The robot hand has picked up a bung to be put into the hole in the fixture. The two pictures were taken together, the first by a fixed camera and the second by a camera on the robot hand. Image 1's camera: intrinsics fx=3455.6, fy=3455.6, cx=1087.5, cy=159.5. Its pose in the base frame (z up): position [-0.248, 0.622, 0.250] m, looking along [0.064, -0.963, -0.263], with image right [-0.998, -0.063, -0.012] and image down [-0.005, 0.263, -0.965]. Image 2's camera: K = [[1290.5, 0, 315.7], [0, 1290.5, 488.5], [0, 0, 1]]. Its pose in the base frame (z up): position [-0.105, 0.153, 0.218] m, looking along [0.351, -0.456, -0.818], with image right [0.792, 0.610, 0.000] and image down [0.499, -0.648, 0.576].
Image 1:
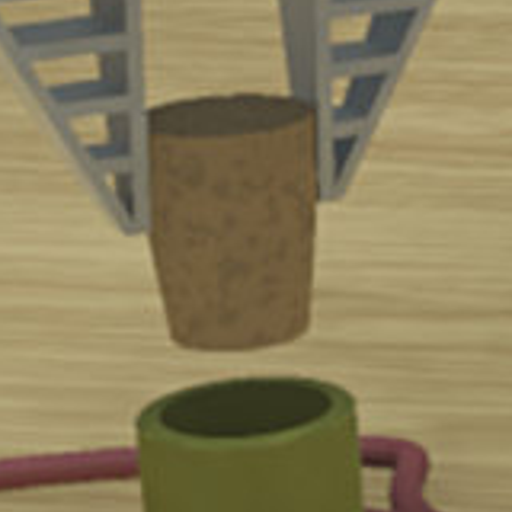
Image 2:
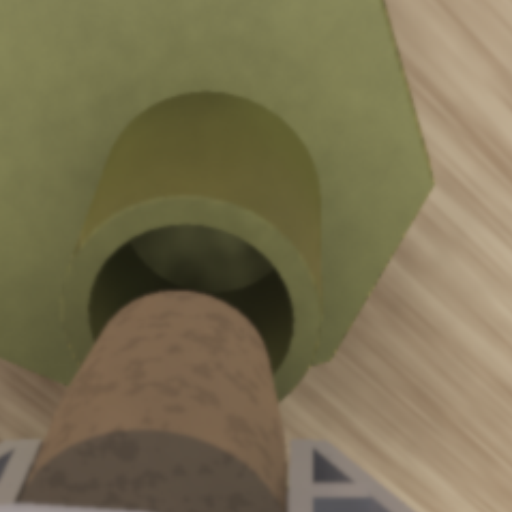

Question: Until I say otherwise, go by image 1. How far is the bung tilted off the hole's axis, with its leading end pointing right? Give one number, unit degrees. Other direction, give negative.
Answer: 0
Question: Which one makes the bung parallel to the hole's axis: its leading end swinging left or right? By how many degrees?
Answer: 0°
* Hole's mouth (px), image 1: (246, 409)
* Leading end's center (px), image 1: (240, 331)
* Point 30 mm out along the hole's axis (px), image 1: (232, 241)
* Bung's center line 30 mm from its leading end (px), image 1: (226, 160)
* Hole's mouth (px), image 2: (191, 320)
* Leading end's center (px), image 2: (182, 369)
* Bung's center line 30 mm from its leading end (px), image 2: (159, 502)
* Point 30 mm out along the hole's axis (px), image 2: (171, 435)
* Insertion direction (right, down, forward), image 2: [0.00, -0.58, 0.82]
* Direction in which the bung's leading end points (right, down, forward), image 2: [0.00, -0.58, 0.82]
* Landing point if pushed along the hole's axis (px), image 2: (191, 319)
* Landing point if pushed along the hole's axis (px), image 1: (246, 409)
